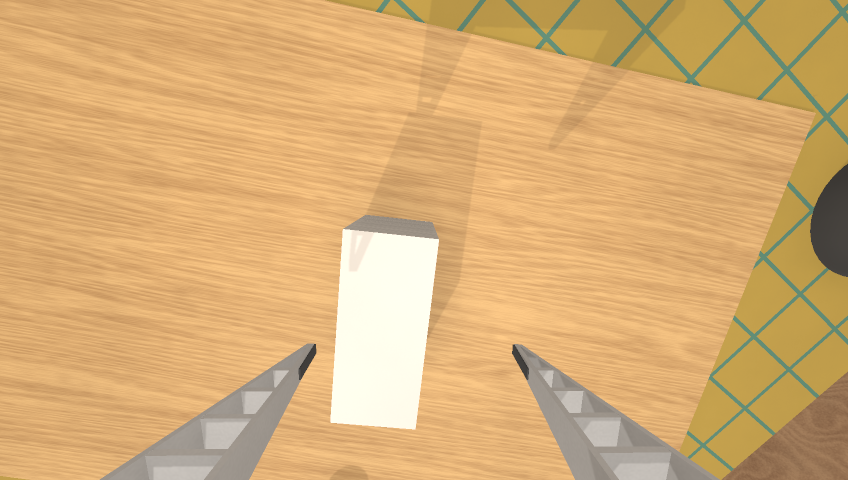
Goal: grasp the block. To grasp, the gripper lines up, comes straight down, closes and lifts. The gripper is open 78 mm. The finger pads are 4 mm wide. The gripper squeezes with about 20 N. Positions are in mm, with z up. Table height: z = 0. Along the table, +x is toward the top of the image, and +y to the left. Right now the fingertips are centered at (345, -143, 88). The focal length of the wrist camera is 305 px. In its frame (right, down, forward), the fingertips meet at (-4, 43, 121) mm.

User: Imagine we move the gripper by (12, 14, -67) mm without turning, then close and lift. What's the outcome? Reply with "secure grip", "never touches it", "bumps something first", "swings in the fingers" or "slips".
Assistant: secure grip
